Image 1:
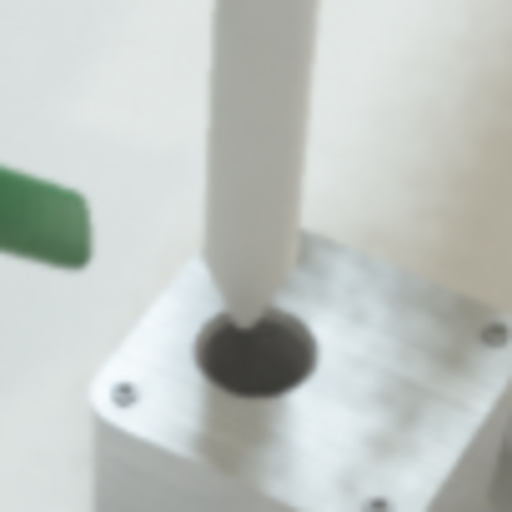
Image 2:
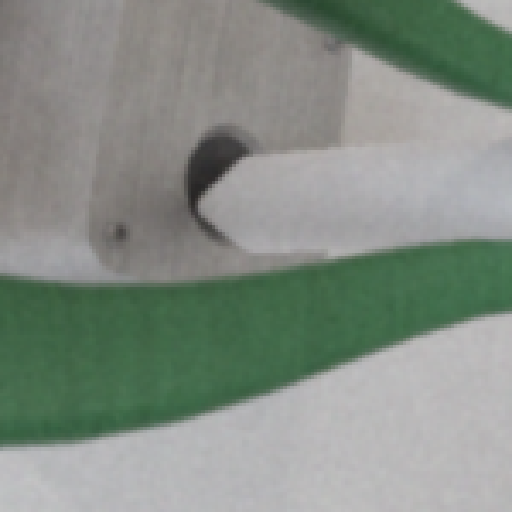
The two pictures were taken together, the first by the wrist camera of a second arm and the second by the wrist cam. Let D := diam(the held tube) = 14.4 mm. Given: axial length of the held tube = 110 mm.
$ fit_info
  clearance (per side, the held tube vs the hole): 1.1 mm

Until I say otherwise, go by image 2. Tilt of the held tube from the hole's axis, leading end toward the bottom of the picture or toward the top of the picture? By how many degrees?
up, 1.6 degrees
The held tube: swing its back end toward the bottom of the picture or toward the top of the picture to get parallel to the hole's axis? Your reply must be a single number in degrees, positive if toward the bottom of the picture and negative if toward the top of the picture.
-1.6
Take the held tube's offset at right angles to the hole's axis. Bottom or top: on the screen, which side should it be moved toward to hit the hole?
top
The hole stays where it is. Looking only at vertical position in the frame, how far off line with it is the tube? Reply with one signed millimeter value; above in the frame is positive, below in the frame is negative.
-3 mm
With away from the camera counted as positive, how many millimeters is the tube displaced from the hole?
-6 mm
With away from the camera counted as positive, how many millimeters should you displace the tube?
6 mm
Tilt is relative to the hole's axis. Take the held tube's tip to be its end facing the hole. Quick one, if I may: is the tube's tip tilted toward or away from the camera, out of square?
Away
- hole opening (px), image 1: [256, 351]
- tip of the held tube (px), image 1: [245, 320]
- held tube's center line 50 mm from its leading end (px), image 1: [263, 42]
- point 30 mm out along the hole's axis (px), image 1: [269, 211]
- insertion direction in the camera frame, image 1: [0.03, 0.55, 0.84]
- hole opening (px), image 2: [230, 185]
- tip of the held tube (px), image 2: [207, 206]
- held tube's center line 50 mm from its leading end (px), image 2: [429, 195]
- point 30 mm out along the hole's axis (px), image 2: [371, 169]
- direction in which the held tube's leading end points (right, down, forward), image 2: [-0.76, -0.05, 0.65]
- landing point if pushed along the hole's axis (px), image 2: [206, 206]
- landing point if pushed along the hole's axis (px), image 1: [244, 321]
